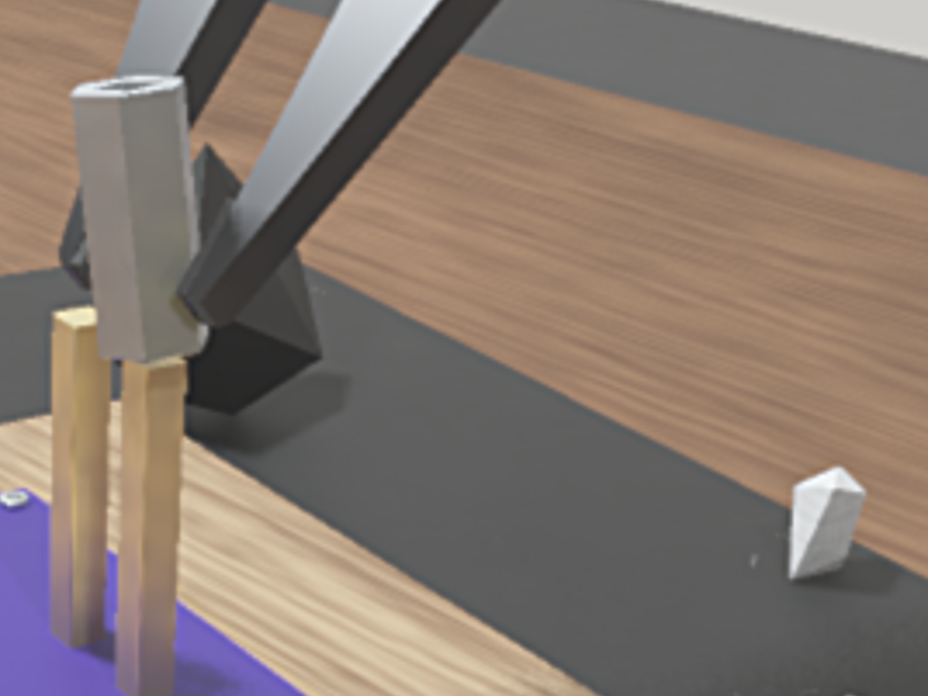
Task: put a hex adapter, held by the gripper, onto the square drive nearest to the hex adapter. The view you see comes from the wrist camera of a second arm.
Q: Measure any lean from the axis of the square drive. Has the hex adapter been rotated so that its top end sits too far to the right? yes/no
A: no
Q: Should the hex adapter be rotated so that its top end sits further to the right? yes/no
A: yes
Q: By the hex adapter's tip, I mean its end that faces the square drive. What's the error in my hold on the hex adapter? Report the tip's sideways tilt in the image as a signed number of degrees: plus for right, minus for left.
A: 7.2°
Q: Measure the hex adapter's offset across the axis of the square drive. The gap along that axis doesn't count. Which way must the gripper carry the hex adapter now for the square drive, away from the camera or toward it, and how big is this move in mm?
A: Away from the camera, 3.7 mm.
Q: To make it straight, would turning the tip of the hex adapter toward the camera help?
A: No
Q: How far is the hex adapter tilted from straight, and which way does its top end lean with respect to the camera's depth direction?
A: 4.7 degrees, top end away from the camera
